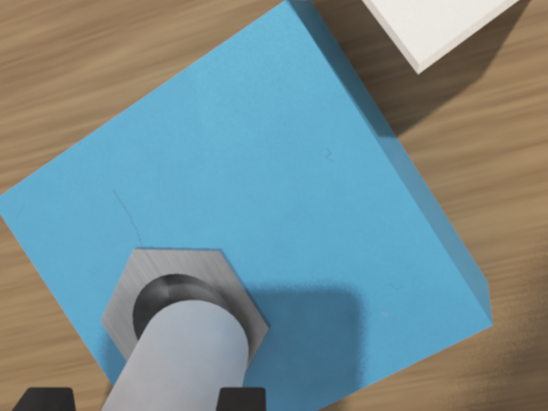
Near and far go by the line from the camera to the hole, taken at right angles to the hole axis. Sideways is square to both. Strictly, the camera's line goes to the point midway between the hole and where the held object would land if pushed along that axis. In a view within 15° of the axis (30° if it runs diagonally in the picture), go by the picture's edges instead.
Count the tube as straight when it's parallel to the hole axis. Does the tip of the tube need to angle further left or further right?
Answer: Further right
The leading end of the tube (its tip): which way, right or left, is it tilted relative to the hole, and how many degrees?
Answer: Left, 9.4°
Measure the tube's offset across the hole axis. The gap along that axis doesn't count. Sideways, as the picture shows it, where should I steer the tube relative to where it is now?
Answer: Further left
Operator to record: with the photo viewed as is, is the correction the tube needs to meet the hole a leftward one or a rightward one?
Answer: Leftward
